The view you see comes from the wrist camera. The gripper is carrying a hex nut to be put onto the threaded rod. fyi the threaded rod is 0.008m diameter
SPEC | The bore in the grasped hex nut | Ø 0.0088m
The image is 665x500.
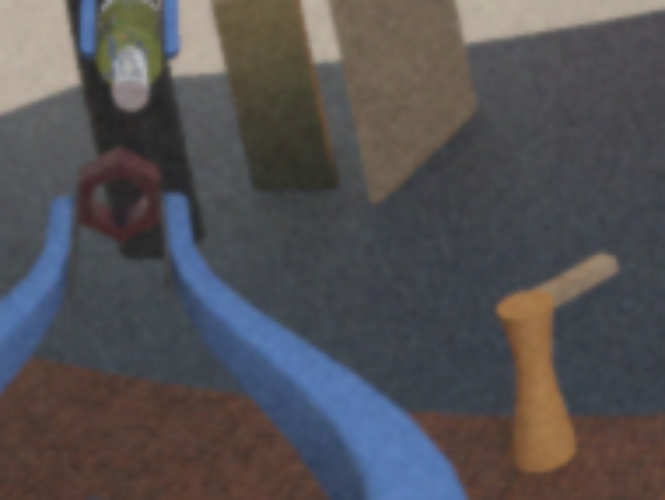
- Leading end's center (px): (119, 186)
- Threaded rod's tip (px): (131, 94)
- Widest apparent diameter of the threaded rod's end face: 36 px
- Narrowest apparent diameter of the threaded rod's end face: 32 px
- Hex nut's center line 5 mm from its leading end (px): (119, 198)
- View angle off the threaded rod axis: 21 deg
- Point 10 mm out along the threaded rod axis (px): (131, 111)
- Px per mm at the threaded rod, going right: 4.7
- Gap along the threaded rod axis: 51.5 mm
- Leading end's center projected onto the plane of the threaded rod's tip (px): (119, 82)
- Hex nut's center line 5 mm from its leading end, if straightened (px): (119, 199)
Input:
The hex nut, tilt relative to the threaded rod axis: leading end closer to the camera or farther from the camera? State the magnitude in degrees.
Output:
Hard to tell from this view: somewhere between 8 deg closer and 21 deg farther. A closer look or another angle would help.
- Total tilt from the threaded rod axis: 2 deg
